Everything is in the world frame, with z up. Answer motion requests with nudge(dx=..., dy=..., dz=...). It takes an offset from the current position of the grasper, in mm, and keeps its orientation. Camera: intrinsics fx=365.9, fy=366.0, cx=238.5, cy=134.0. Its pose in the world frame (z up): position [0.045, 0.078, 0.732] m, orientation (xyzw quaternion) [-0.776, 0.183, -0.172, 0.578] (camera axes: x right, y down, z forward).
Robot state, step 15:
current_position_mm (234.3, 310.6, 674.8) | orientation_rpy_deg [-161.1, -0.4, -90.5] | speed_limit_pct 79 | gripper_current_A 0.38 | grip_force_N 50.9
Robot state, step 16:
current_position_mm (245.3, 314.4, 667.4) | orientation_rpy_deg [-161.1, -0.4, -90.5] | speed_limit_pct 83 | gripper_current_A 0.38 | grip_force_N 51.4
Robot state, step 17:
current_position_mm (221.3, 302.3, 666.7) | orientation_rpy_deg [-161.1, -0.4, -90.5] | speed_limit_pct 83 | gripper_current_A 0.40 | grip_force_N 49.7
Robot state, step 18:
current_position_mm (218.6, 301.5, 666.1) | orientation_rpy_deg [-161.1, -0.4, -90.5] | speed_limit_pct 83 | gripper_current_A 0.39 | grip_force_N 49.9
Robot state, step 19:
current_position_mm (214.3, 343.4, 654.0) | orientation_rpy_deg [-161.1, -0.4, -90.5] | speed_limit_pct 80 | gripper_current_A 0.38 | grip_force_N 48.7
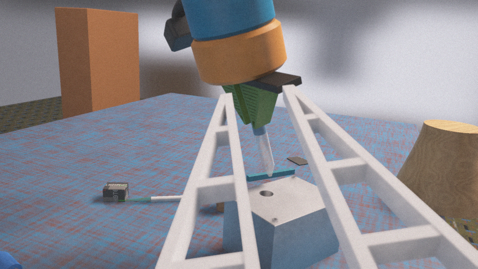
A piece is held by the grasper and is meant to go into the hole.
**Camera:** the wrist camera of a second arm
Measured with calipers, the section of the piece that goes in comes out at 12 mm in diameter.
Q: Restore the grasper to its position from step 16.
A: nudge(dx=31.0, dy=-29.0, dz=13.4)
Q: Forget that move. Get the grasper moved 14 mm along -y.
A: nudge(dx=0.0, dy=-14.0, dz=0.0)
